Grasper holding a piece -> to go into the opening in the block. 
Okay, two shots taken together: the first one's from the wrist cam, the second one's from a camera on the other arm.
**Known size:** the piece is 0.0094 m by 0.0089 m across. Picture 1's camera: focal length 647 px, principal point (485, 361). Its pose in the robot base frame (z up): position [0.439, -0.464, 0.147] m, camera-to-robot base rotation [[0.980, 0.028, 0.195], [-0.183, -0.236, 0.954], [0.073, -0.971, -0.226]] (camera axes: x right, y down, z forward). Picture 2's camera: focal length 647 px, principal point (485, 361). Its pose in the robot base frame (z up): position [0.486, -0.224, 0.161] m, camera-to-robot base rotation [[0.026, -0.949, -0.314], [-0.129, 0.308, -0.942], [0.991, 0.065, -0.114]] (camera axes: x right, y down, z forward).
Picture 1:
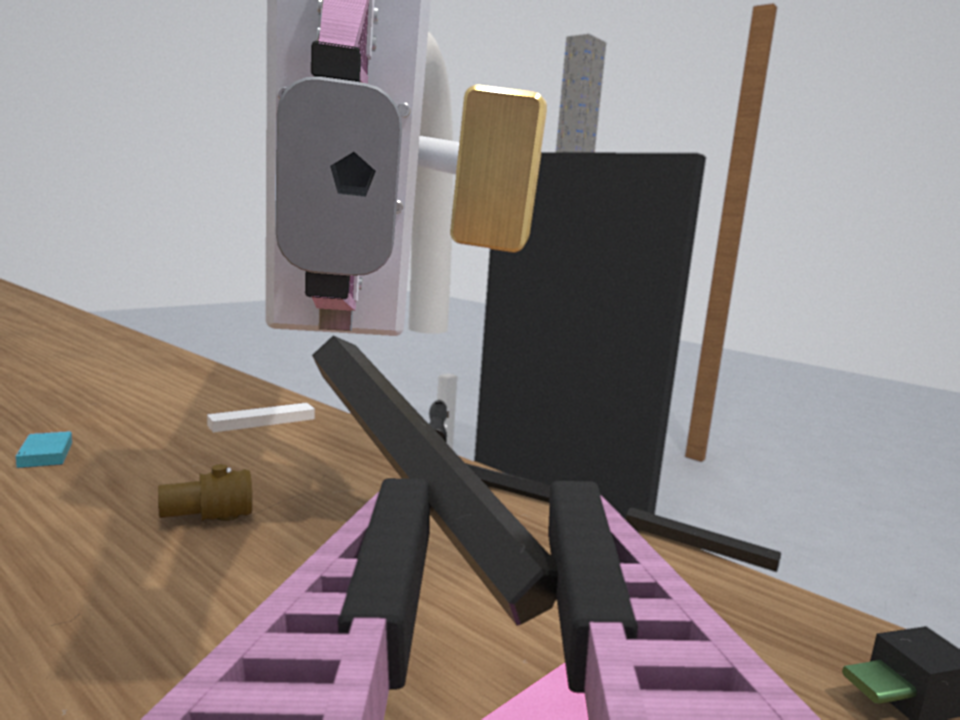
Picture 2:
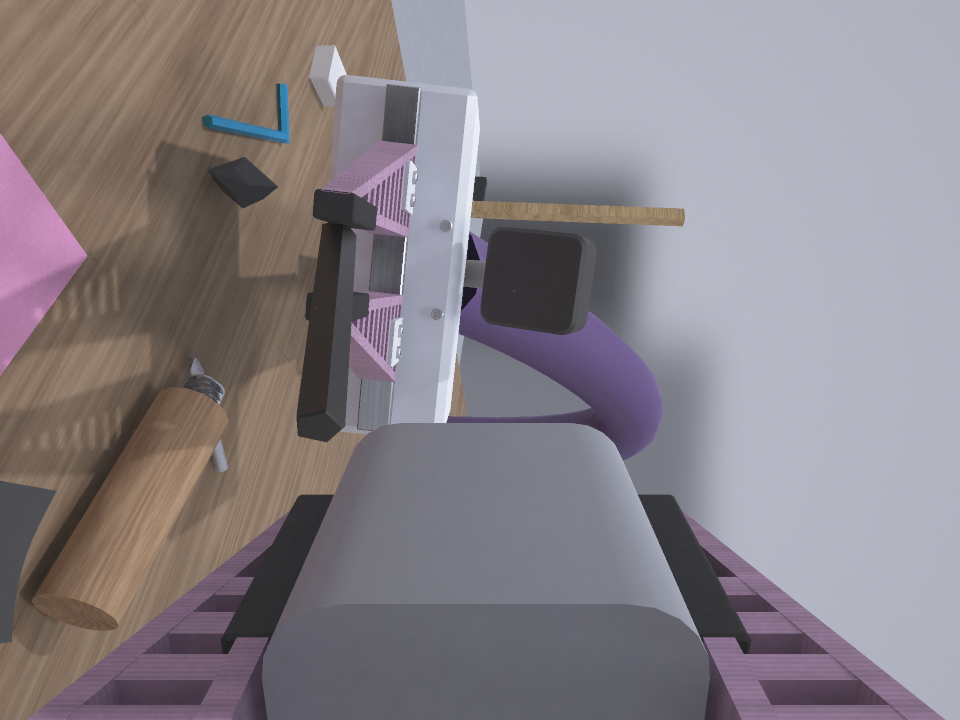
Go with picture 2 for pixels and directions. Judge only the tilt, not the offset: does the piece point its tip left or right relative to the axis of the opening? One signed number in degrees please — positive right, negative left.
13
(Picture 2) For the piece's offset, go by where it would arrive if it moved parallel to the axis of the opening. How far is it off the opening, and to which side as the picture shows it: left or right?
32 mm to the left
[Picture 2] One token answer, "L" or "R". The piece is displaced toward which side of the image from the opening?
L
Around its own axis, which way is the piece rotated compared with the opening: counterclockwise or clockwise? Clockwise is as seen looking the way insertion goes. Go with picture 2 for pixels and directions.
Counterclockwise
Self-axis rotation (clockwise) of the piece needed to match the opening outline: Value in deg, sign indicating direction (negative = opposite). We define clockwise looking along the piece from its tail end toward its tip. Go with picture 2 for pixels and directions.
7
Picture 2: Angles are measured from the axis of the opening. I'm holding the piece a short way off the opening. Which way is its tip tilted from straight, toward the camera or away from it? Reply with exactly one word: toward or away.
away
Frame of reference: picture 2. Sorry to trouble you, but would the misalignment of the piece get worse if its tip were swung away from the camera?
Yes
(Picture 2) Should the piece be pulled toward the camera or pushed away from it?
pulled
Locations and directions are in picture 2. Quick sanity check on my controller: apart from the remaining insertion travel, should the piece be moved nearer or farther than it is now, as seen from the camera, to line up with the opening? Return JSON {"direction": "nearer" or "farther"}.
{"direction": "nearer"}
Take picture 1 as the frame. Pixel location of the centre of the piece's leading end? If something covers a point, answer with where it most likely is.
(333, 355)
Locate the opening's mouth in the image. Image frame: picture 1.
(352, 176)
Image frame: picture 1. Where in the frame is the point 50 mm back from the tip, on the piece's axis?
(460, 504)
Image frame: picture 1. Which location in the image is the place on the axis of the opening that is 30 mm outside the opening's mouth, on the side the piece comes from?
(350, 192)
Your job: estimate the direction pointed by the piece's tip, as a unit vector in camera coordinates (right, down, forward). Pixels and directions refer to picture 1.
[-0.54, -0.45, 0.71]
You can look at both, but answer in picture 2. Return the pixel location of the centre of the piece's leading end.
(318, 427)
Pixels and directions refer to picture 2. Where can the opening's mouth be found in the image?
(496, 481)
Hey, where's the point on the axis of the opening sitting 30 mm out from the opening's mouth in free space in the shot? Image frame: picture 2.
(494, 407)
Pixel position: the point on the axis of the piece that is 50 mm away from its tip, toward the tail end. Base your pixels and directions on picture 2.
(333, 275)
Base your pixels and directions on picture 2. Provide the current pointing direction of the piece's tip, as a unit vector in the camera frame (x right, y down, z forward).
[0.11, 0.68, -0.73]
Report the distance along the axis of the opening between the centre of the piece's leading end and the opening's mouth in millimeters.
24 mm
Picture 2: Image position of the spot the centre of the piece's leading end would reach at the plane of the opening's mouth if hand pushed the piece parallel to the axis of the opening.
(280, 492)
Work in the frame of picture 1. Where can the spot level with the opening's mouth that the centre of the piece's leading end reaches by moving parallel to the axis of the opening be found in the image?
(337, 320)
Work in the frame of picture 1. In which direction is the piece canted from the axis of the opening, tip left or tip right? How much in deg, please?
Left, 23°
